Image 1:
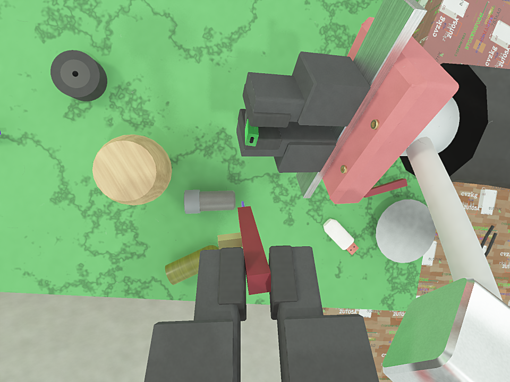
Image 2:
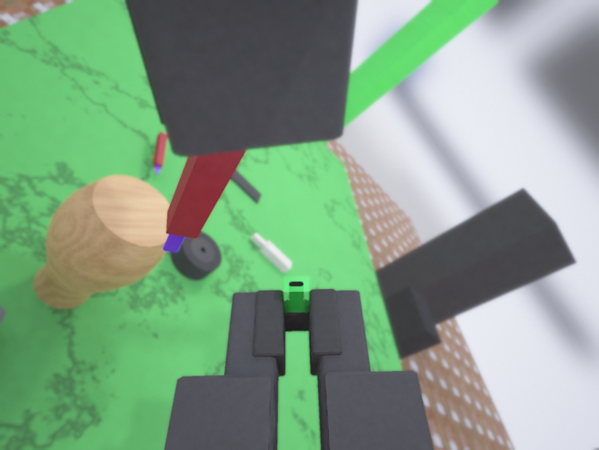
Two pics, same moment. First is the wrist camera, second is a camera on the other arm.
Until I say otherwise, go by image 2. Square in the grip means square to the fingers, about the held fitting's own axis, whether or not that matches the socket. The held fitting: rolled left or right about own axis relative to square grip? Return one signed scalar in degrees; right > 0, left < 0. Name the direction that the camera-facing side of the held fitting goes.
2
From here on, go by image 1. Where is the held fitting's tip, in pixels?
(242, 204)
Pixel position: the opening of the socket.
(251, 140)
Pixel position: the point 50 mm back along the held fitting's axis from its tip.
(255, 262)
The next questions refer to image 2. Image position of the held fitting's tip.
(170, 249)
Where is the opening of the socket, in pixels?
(296, 283)
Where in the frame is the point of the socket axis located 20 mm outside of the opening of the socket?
(295, 235)
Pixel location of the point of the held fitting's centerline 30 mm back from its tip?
(211, 162)
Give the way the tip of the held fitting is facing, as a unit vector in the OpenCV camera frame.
[-0.50, 0.63, 0.59]
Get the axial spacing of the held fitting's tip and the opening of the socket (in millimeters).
16.6 mm
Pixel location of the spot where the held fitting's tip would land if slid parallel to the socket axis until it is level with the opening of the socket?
(186, 288)
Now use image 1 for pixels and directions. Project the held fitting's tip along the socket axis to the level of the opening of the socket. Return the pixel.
(242, 180)
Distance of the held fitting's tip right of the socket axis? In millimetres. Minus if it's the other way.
-5.1
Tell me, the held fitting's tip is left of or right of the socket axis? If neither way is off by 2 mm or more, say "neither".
left
